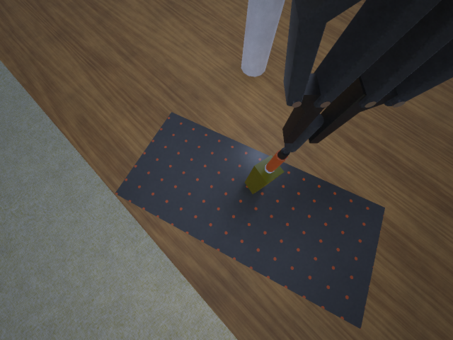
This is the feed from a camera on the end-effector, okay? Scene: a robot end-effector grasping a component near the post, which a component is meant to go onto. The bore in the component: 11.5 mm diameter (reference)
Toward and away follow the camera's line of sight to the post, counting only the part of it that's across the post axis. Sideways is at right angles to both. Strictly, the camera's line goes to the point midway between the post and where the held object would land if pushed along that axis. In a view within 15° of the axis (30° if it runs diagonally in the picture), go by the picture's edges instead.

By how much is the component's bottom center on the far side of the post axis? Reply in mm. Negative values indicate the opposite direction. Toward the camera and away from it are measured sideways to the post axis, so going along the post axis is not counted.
2.6

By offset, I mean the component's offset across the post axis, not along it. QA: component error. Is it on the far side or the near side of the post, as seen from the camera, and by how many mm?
Far side, 2.6 mm
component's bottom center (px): [291, 146]
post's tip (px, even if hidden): [287, 148]
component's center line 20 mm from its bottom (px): [299, 136]
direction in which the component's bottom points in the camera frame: [0.04, 0.28, 0.96]
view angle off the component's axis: 31.4 deg
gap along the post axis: 3.6 mm
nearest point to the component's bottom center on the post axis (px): [289, 147]
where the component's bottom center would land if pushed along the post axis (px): [289, 147]
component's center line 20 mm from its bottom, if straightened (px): [300, 136]
